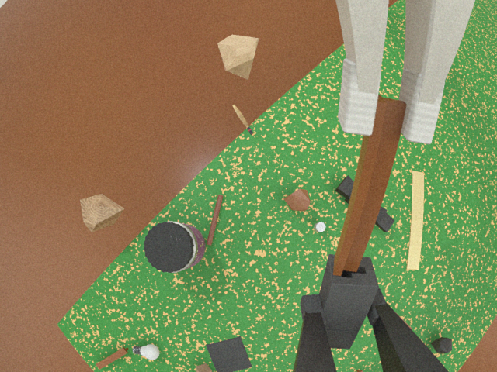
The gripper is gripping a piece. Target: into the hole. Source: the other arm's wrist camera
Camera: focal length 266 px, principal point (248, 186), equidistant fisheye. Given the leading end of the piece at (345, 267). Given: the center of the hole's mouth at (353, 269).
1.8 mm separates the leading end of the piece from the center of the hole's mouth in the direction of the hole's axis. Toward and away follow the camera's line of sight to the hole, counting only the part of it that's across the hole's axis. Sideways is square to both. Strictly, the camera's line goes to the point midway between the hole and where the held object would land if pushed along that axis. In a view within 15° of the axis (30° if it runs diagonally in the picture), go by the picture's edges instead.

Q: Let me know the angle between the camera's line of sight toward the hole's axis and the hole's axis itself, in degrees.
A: 52.4°
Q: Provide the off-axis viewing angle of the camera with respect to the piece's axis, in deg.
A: 42.2°
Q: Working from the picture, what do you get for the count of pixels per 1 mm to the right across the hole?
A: 2.0
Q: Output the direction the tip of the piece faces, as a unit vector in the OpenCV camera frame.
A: [0.02, 0.84, 0.55]
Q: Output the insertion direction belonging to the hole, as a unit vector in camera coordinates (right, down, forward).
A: [-0.02, 0.92, 0.39]
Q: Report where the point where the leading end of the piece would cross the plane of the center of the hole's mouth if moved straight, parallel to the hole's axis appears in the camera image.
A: (344, 270)
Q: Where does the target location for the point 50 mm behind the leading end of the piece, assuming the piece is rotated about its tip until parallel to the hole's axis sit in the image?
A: (368, 164)
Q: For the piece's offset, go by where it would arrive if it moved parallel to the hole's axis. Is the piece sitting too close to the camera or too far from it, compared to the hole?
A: Too close
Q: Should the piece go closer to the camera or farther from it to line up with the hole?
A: Farther
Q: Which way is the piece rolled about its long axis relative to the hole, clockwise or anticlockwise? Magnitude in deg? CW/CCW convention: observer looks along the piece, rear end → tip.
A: Clockwise, 4.8°
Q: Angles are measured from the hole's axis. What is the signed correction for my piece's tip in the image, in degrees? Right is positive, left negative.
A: 2.9°
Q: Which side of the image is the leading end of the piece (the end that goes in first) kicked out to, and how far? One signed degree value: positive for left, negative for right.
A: 2.9°
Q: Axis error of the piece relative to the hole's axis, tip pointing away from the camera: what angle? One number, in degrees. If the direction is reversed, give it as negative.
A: 10.3
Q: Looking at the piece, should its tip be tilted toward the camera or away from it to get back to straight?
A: toward
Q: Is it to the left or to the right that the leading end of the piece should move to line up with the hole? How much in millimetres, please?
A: Right, 3.9 mm
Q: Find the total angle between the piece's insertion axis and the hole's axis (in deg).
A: 10.7°
